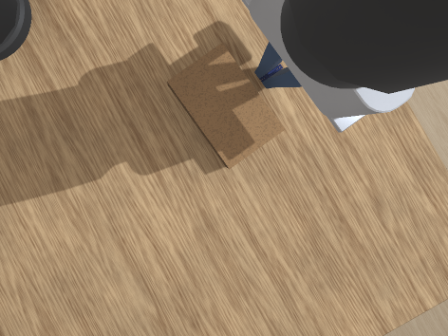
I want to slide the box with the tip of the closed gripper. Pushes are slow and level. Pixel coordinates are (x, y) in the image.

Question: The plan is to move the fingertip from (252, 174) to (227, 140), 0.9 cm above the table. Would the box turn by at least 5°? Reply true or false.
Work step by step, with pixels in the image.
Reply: In the image, it goes mostly up.
The center of mass is at (223, 106).
The push's line passes left of the center of mass.
Pushing up, left of the center of mass, turns it clockwise.
Answer: true
